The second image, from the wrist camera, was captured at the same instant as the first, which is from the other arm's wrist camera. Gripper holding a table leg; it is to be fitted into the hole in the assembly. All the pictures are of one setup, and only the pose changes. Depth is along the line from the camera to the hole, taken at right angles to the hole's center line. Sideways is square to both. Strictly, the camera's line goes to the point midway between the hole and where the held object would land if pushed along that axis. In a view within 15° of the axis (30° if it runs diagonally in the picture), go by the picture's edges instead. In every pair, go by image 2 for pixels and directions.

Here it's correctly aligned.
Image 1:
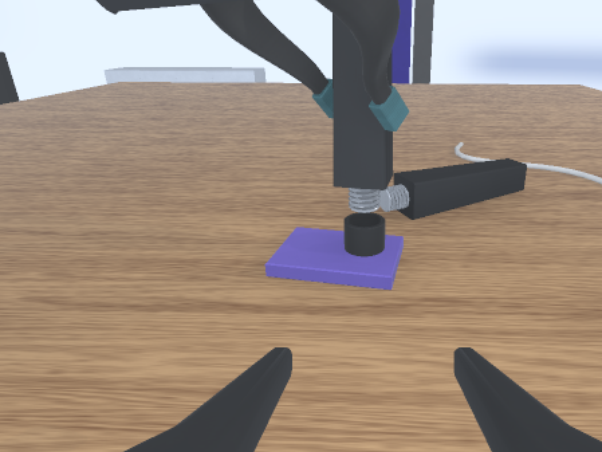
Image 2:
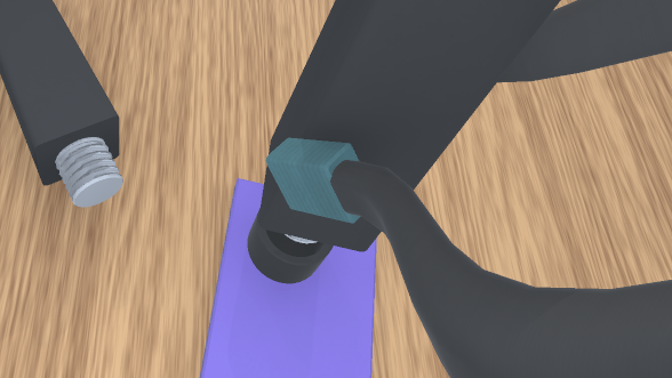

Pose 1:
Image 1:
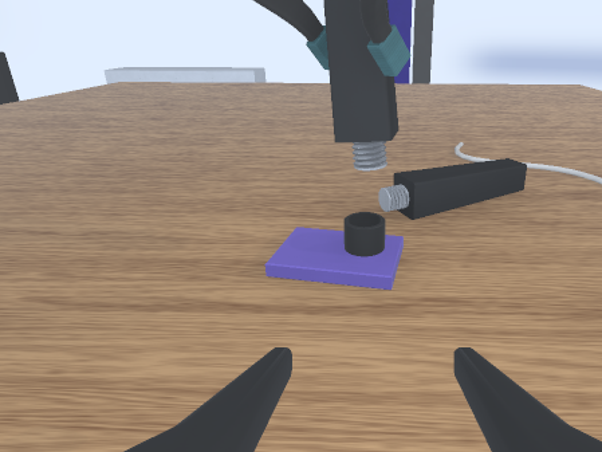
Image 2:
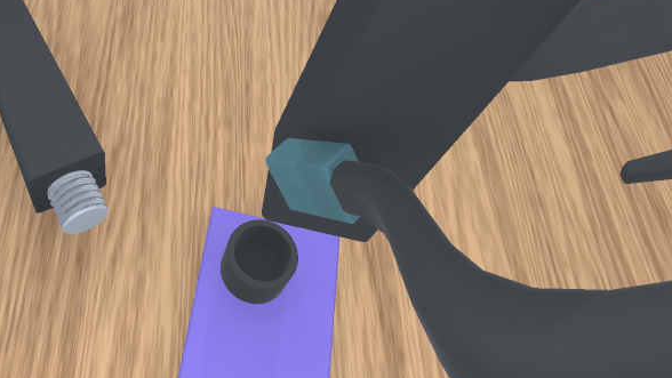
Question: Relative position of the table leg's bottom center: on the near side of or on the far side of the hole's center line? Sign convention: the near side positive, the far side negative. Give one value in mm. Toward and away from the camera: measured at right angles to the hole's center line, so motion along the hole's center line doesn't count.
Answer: -6
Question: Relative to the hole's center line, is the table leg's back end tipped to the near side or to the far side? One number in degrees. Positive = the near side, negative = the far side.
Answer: +5
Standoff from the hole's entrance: 30 mm

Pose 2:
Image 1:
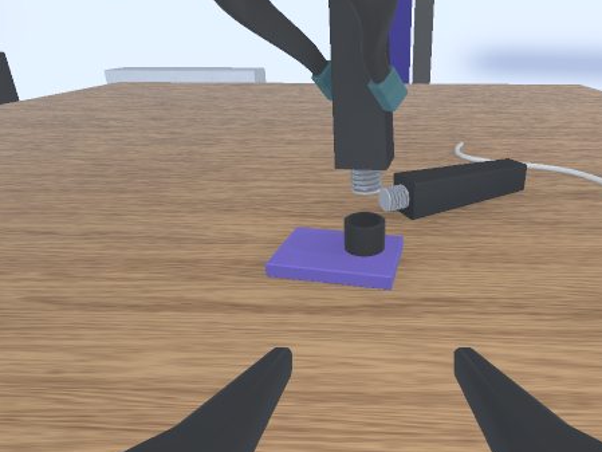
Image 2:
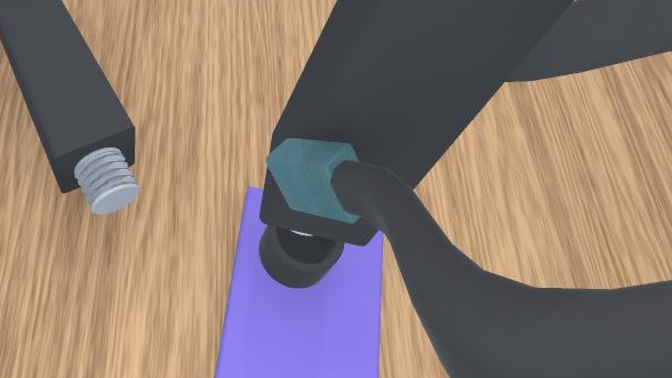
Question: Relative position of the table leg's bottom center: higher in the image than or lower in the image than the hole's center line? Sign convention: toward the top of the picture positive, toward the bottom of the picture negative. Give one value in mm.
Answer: +1
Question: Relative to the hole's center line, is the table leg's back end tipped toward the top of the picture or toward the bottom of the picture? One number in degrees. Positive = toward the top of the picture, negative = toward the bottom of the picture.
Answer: -2
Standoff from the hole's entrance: 15 mm

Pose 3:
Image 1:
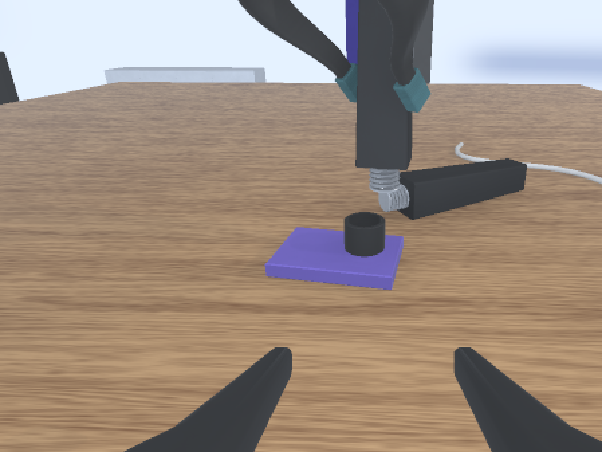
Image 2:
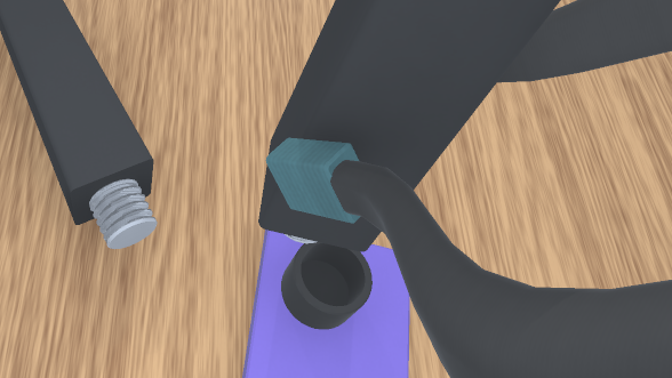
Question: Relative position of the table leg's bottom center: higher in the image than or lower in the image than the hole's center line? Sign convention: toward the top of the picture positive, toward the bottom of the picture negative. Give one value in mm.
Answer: +10
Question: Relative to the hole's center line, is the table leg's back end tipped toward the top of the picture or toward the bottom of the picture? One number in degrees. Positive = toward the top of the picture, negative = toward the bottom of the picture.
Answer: 0
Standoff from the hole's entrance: 13 mm
